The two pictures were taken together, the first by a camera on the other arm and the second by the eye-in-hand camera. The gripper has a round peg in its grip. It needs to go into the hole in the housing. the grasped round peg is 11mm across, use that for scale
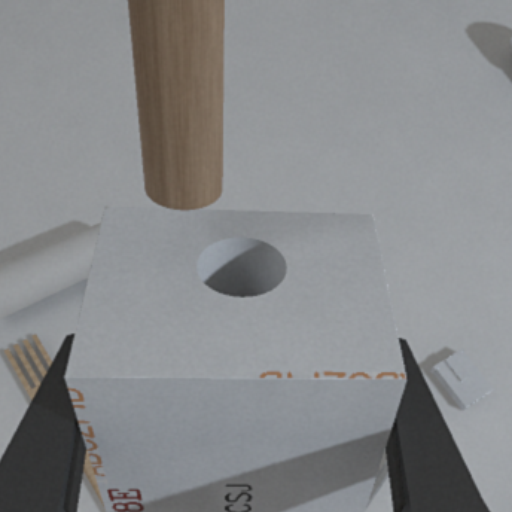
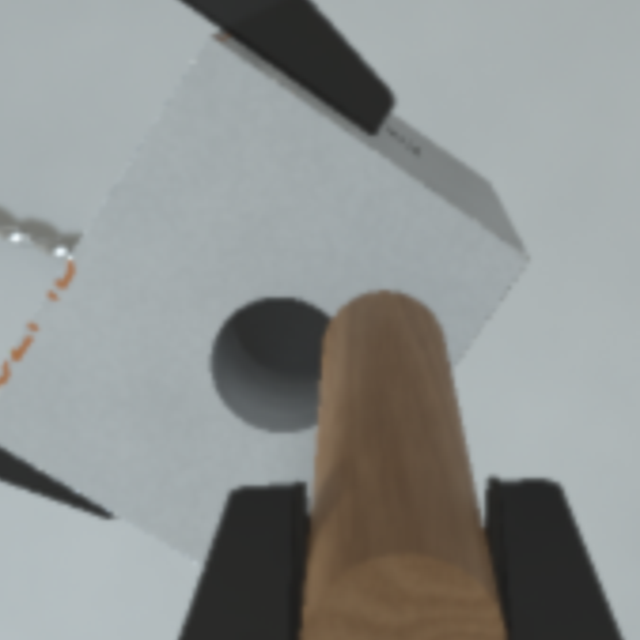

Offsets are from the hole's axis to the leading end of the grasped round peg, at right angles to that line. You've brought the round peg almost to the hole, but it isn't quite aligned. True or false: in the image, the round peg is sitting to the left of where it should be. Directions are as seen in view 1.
True
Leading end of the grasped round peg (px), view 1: (184, 187)
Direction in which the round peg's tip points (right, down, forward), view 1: [-0.09, 0.68, 0.73]
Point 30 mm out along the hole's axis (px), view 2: (260, 451)
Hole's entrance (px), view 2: (281, 365)
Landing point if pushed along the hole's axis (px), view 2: (384, 330)
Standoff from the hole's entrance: 9.1 mm
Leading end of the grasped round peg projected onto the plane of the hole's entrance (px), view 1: (187, 238)
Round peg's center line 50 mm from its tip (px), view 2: (397, 549)
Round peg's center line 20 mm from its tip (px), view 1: (178, 44)

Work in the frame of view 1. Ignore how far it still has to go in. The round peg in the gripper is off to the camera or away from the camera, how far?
Away from the camera, 6.5 mm.

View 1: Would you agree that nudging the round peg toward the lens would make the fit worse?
No

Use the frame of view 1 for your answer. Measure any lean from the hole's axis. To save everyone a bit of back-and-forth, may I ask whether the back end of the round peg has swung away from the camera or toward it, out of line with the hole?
Away
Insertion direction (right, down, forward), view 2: [-0.11, -0.33, 0.94]
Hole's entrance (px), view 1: (242, 266)
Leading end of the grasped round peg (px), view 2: (385, 350)
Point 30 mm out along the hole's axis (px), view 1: (244, 65)

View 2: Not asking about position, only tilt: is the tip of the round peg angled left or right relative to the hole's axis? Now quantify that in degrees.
Left, 0.6°

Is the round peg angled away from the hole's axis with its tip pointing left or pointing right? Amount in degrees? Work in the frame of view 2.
Left, 0.6°

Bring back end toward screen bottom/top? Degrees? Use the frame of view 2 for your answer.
Toward screen top, 1.9°
